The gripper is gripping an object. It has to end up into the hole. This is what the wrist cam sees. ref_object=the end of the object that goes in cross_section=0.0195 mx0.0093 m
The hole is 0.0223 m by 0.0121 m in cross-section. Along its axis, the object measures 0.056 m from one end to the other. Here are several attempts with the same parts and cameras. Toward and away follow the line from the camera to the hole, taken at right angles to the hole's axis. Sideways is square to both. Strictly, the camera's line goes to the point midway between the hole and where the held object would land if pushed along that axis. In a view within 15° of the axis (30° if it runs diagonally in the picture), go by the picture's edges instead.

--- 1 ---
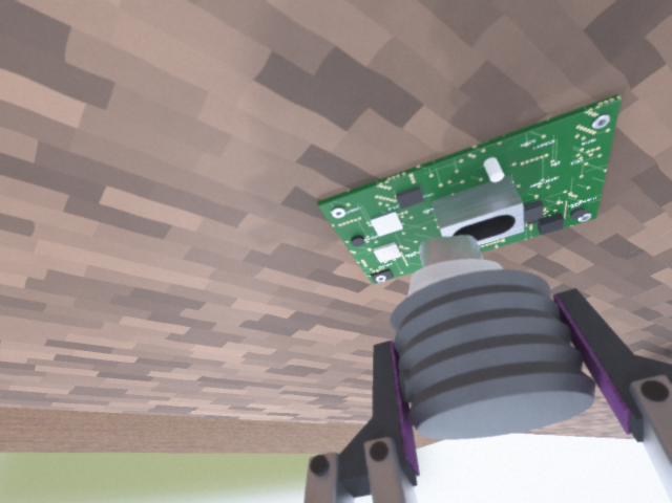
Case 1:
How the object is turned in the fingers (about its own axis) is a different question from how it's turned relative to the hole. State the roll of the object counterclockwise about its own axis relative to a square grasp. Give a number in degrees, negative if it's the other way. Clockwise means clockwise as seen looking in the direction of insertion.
-22.8
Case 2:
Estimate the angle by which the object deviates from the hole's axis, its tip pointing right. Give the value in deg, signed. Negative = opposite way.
0.4
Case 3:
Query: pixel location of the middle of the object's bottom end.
(447, 244)
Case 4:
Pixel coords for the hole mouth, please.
(483, 230)
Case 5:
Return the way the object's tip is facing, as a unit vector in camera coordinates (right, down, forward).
[-0.09, -0.79, 0.61]

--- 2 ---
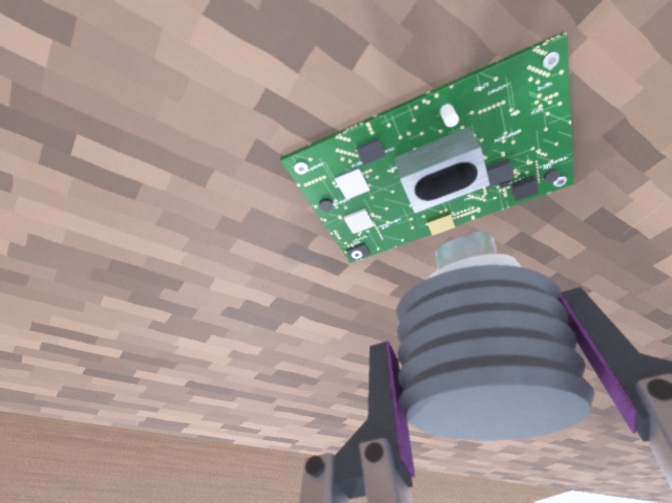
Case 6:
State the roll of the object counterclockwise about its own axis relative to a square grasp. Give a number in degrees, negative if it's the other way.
13.6
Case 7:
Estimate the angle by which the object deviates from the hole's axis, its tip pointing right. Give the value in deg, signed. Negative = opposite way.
8.7
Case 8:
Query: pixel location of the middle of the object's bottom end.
(463, 245)
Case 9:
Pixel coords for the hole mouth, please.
(445, 182)
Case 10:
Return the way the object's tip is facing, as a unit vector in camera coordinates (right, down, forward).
[0.06, -0.76, 0.64]

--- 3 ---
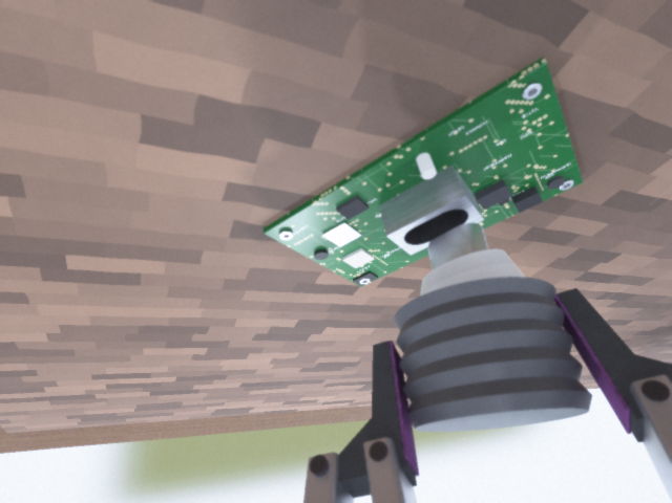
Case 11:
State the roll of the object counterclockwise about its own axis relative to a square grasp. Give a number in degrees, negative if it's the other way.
29.2
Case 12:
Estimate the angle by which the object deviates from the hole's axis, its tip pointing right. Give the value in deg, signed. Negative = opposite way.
6.8
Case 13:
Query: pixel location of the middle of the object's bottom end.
(454, 236)
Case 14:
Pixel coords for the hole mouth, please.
(435, 227)
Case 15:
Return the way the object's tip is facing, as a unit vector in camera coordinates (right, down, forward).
[-0.06, -0.87, 0.49]

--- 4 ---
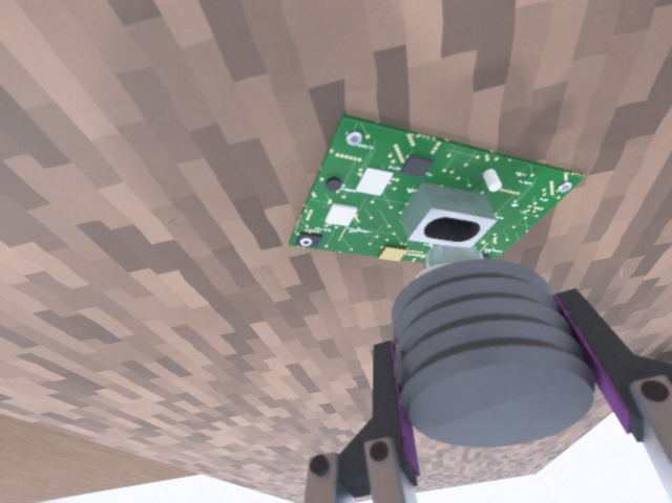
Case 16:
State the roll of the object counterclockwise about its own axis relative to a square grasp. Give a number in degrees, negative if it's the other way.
-28.9
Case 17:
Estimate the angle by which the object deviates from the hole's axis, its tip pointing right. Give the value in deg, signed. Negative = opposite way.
2.0
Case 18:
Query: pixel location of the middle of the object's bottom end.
(453, 256)
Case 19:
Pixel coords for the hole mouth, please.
(452, 230)
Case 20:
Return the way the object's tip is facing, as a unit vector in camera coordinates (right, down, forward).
[0.01, -0.66, 0.75]

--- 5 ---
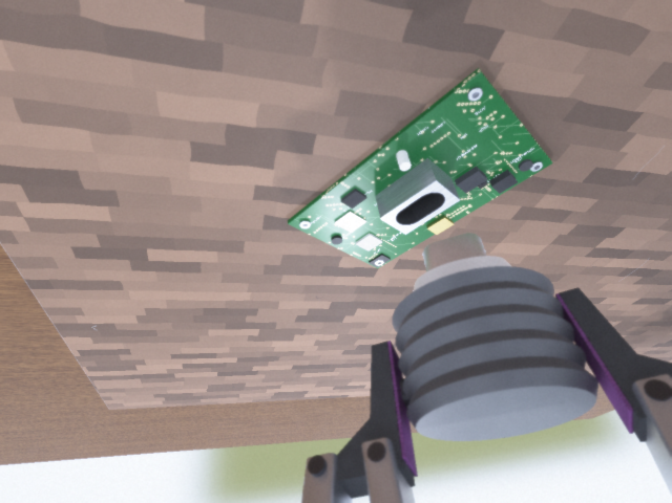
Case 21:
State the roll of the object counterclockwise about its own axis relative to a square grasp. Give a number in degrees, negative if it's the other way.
-0.2
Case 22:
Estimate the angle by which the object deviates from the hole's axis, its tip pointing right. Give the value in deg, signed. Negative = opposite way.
2.1
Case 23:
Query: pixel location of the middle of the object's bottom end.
(451, 246)
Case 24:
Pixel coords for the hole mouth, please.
(419, 209)
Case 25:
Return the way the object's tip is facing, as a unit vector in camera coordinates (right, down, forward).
[-0.06, -0.77, 0.64]

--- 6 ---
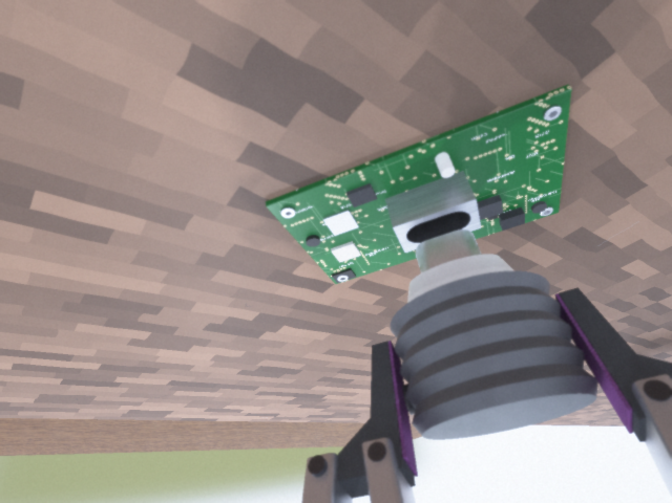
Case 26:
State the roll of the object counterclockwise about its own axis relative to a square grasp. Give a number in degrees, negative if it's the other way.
0.0
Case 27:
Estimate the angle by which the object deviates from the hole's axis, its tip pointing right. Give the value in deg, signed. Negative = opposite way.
0.0
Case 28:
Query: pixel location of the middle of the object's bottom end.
(443, 242)
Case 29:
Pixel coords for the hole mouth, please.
(438, 227)
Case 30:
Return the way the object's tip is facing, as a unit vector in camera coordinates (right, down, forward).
[-0.14, -0.81, 0.57]

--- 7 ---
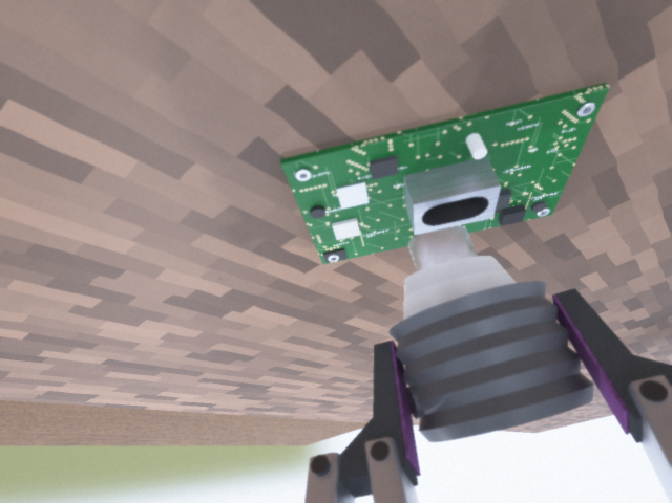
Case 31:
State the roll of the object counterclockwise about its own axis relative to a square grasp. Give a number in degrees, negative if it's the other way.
-23.5
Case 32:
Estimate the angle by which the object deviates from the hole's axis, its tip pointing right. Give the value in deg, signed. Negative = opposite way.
-1.7
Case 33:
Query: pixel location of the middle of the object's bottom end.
(436, 235)
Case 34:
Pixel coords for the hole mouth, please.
(455, 211)
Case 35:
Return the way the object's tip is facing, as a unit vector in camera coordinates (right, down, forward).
[-0.24, -0.89, 0.39]

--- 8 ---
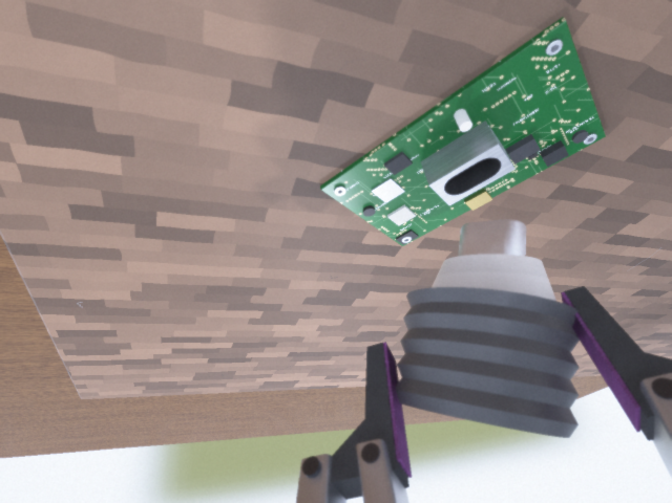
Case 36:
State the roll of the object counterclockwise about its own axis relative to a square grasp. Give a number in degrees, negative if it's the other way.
20.1
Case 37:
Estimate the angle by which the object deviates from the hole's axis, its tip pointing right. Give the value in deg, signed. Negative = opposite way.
24.7
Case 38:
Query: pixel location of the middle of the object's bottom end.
(492, 226)
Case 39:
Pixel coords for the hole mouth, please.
(472, 177)
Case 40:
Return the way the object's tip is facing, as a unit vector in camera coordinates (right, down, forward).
[0.18, -0.94, 0.29]
